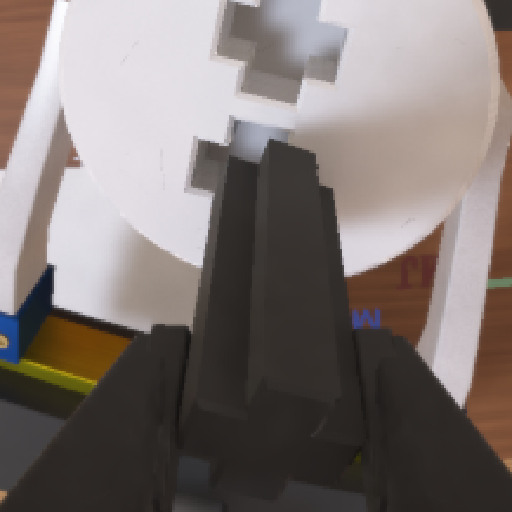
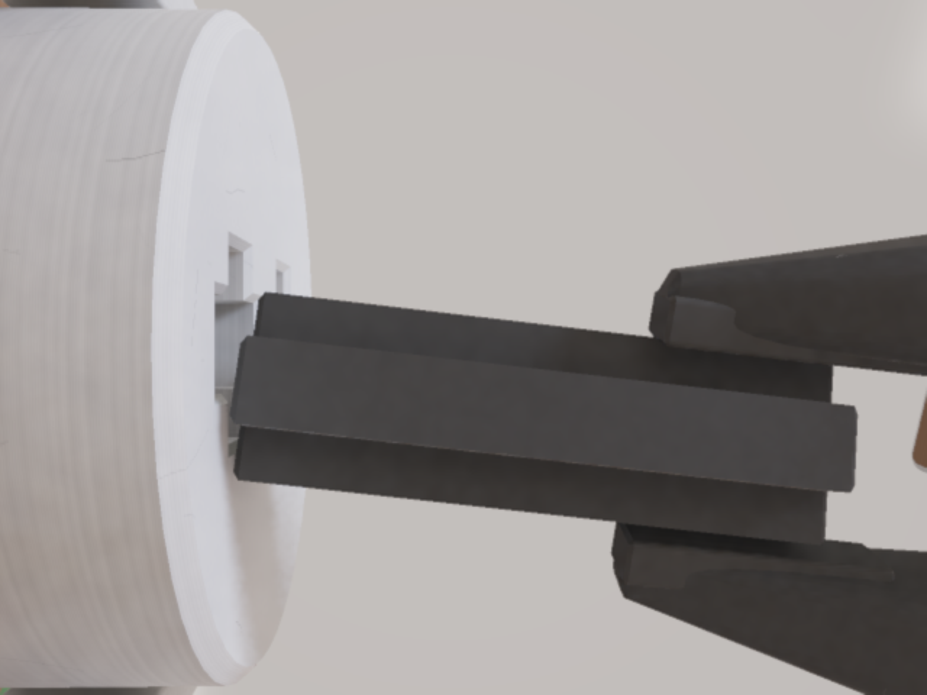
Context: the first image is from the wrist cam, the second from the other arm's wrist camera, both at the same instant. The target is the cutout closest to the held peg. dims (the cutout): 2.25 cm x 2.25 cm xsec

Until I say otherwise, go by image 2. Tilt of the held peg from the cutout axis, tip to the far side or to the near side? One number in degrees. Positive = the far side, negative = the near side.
0

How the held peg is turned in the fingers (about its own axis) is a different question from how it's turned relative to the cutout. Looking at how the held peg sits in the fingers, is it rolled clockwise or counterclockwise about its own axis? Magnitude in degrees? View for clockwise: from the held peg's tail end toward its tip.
clockwise, 19 degrees

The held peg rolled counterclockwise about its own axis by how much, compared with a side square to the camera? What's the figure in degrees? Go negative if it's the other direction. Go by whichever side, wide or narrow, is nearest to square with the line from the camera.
-4

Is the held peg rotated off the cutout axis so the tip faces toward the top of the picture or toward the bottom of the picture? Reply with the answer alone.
up

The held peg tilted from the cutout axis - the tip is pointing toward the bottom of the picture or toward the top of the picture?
up

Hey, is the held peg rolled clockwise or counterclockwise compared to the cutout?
clockwise

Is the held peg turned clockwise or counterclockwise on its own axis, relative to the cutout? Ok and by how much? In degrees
clockwise, 8 degrees
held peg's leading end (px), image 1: x=273, y=189
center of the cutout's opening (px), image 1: x=249, y=179
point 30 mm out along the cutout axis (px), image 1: x=221, y=261
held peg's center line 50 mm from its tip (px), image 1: x=271, y=363
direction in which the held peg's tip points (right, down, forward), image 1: [-0.01, -0.37, 0.93]
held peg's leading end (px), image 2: x=252, y=387
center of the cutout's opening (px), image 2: x=241, y=344
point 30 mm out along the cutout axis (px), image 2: x=501, y=344
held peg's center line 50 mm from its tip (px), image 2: x=680, y=436
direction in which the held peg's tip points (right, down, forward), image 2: [-0.99, -0.12, -0.03]
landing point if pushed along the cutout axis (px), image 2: x=240, y=387
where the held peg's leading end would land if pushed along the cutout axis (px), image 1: x=274, y=186
